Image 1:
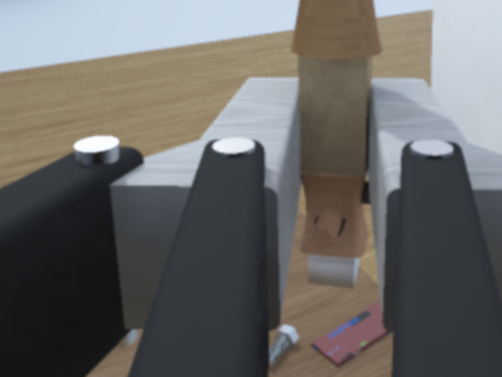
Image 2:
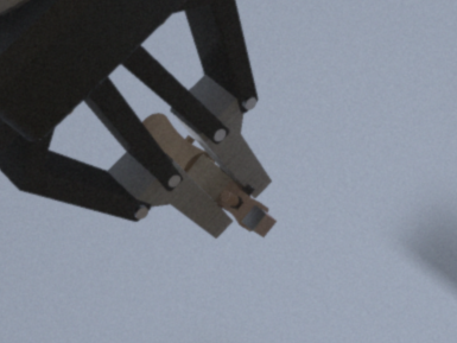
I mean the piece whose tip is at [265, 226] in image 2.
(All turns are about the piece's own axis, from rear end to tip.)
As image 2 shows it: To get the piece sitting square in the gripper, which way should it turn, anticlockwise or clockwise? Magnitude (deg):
9° clockwise
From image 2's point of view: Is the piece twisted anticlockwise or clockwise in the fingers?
Anticlockwise
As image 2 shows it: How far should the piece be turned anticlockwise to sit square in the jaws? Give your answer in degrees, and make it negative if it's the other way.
-9
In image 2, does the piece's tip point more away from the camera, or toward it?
Toward
